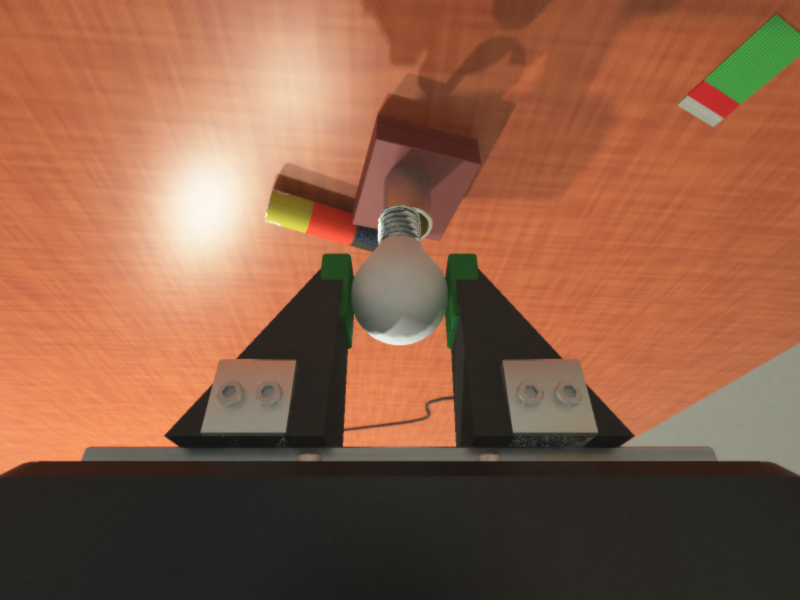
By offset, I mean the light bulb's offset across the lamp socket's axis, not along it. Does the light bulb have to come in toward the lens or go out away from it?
out
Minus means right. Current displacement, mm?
2.7 mm
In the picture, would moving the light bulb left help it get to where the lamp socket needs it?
No
